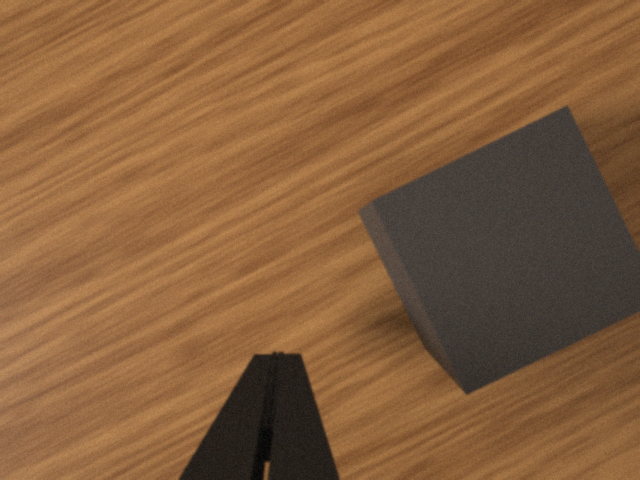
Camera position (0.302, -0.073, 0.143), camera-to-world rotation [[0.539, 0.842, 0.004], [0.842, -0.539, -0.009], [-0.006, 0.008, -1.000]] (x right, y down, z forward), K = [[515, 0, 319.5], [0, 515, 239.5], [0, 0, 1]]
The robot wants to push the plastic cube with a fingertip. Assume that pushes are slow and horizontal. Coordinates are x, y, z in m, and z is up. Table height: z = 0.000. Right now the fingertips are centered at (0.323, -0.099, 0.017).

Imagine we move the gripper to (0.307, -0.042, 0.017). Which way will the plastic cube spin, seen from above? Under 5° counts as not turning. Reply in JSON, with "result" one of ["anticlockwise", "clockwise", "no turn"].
{"result": "clockwise"}

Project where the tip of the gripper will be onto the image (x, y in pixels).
(441, 185)

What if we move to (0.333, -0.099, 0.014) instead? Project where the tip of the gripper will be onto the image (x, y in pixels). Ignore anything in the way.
(302, 394)
